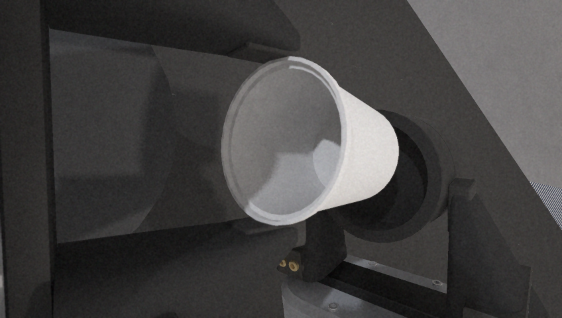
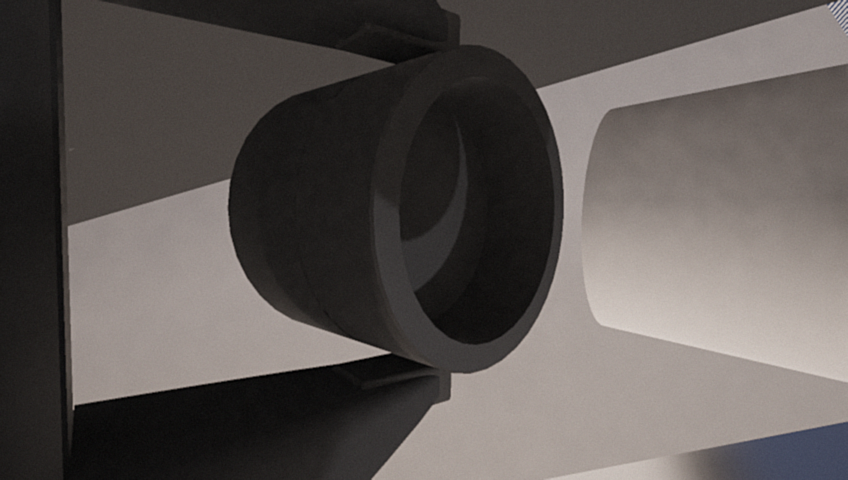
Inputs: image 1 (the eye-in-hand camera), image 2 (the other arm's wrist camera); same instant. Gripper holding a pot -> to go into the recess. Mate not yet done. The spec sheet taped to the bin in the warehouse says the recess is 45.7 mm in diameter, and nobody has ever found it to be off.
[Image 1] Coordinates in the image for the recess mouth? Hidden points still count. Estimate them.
[369, 176]
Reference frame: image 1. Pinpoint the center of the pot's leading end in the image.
[350, 153]
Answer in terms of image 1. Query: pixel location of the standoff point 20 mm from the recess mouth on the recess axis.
[345, 180]
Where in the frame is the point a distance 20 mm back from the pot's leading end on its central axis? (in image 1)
[320, 148]
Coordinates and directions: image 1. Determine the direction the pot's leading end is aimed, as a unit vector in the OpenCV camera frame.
[0.66, 0.07, 0.74]
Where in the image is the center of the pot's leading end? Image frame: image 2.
[615, 218]
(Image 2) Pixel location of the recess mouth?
[493, 213]
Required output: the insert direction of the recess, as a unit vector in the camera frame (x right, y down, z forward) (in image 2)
[-0.73, -0.06, 0.68]
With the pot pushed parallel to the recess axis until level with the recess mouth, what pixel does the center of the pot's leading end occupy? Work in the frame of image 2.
[523, 216]
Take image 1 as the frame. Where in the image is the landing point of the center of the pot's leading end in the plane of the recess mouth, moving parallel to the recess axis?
[371, 152]
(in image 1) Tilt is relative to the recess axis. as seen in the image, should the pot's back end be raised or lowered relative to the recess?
it should be lowered.
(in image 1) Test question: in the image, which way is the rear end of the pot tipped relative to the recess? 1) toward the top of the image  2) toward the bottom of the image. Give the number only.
1
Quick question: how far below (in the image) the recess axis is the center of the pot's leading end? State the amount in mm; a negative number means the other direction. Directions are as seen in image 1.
-9.9
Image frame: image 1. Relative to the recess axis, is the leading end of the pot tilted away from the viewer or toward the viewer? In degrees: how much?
1° away
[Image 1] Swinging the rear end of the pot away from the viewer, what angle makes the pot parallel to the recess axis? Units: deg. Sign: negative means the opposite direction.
1
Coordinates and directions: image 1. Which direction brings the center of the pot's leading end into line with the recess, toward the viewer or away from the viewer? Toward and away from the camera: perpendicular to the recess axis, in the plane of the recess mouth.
away
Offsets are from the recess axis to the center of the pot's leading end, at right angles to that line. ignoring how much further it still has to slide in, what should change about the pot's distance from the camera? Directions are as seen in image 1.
make it farther
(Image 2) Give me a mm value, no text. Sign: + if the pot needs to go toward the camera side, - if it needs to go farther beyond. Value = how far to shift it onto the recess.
10.2
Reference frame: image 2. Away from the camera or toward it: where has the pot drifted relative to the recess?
Away from it
